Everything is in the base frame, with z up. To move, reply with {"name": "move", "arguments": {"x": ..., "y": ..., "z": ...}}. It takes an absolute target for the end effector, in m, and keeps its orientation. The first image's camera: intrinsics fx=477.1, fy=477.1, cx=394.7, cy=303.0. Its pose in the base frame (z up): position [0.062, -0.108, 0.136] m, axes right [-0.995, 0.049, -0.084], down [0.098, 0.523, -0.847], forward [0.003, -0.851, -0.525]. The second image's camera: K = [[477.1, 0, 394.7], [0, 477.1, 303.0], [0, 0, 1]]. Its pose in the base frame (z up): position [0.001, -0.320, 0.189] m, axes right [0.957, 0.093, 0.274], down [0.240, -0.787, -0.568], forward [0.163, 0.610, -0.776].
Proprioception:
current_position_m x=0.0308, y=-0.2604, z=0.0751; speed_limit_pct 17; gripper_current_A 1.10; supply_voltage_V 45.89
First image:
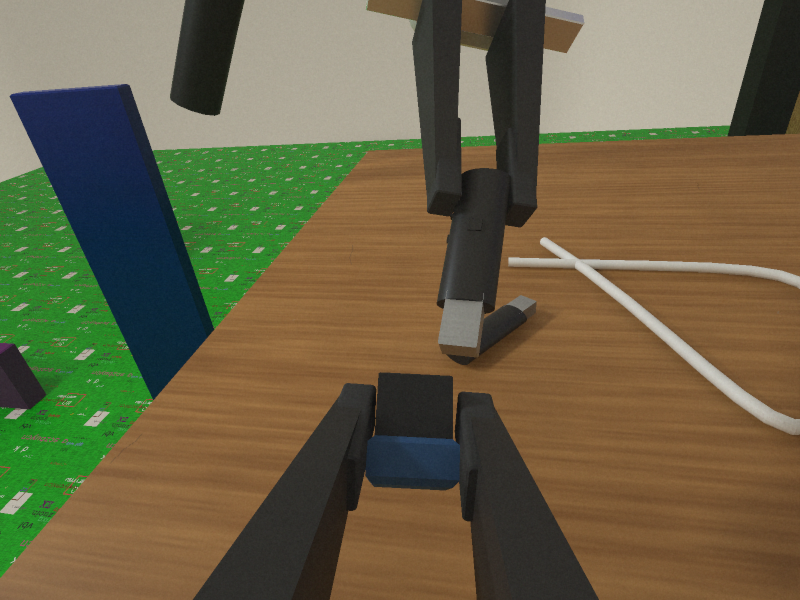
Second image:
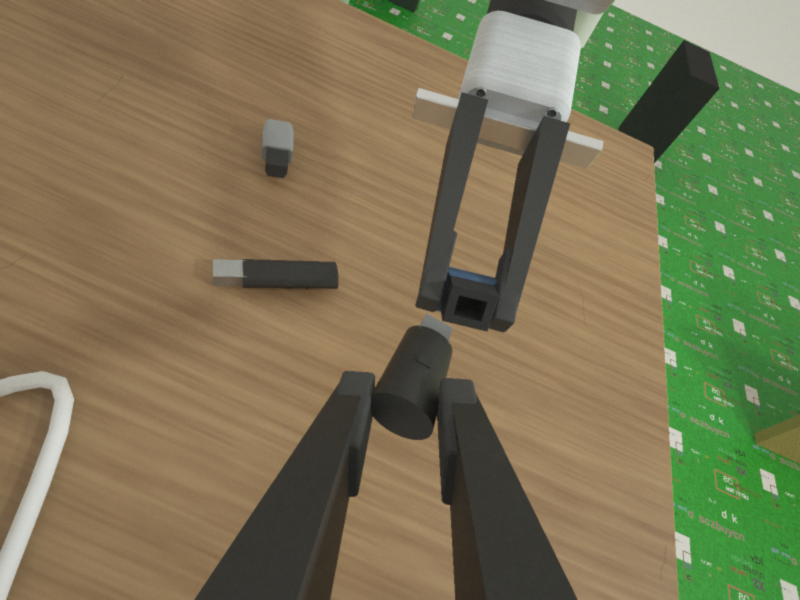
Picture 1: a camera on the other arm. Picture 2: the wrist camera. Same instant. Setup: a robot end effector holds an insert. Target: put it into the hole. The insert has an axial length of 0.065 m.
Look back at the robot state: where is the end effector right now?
x=0.0308, y=-0.2604, z=0.0751
